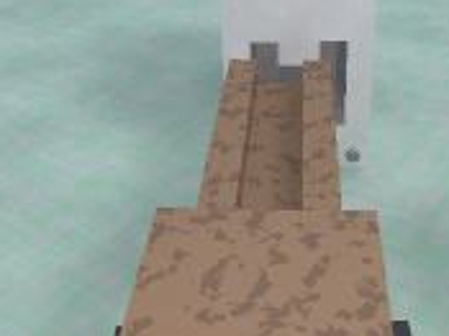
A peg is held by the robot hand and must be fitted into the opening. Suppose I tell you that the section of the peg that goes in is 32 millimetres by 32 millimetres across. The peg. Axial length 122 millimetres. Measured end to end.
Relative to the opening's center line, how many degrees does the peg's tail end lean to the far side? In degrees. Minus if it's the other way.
1.5

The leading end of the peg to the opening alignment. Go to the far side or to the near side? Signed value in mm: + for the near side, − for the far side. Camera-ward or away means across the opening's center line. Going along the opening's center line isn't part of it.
1

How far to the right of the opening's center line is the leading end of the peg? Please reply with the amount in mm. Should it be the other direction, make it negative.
-6

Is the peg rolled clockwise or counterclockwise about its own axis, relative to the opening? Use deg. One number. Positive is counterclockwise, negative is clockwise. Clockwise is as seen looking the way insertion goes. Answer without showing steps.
0.0

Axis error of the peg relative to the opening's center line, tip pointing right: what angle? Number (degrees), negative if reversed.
1.9

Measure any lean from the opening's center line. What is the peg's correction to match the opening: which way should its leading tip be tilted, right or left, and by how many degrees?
Left, 1.9 degrees

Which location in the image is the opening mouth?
(298, 85)

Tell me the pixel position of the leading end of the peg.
(280, 101)

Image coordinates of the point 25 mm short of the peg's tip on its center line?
(277, 142)

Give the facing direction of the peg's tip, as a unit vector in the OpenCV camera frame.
[0.03, -0.45, 0.89]

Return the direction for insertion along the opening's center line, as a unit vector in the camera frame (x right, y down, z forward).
[-0.01, -0.43, 0.90]

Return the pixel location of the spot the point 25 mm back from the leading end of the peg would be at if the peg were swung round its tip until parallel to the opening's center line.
(280, 140)

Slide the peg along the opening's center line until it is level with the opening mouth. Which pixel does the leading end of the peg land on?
(280, 87)
